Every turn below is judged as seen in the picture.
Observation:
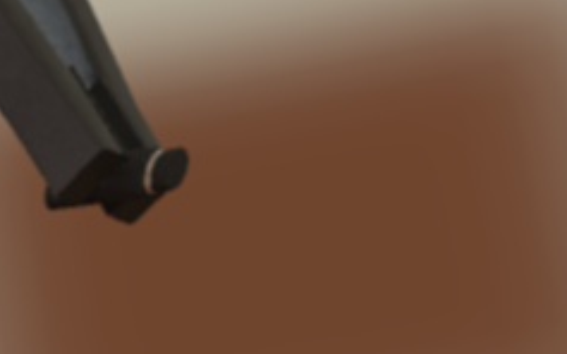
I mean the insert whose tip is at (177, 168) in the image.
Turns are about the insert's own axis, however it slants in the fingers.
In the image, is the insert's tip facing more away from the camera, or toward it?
toward
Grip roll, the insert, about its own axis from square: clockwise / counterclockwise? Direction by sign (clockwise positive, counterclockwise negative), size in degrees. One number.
32
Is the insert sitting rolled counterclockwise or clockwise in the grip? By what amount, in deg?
32° clockwise
